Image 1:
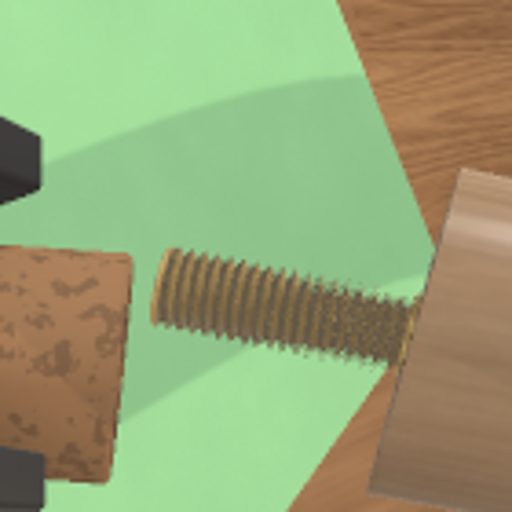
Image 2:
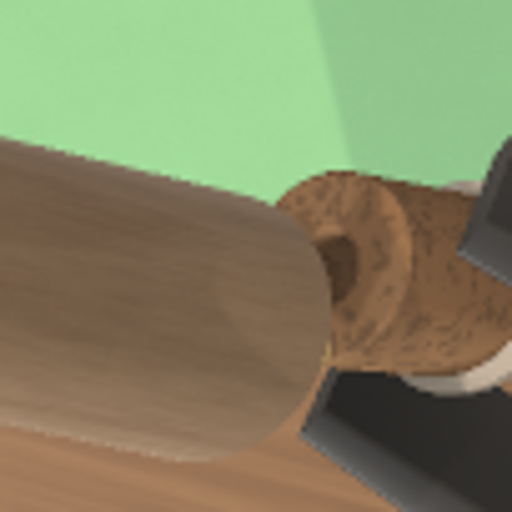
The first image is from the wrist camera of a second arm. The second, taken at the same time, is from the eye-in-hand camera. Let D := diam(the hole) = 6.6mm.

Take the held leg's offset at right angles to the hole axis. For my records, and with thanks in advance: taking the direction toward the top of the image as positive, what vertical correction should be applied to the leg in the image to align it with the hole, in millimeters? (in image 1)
-6.6 mm
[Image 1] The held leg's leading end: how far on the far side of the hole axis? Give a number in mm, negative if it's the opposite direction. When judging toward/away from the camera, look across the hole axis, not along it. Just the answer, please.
-4.1
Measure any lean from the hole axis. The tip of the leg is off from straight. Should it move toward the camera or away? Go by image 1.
toward
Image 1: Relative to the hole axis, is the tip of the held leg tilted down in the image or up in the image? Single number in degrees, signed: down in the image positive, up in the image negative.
-7
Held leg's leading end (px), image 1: [159, 285]
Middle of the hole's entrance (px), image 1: [121, 371]
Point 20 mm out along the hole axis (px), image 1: [382, 392]
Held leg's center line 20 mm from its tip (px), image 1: [432, 340]
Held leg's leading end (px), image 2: [301, 350]
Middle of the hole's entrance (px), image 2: [322, 268]
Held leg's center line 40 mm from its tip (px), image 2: [65, 297]
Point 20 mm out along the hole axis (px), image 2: [177, 247]
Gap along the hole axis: 2.2 mm
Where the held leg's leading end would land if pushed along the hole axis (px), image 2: [316, 352]
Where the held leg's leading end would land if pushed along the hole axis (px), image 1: [129, 283]
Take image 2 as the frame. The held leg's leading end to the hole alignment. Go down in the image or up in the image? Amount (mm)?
Up, 7.6 mm
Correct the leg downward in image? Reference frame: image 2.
No
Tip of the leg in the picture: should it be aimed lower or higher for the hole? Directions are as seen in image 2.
higher
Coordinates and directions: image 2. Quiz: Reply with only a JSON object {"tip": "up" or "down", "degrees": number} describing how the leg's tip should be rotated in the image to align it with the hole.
{"tip": "up", "degrees": 3}
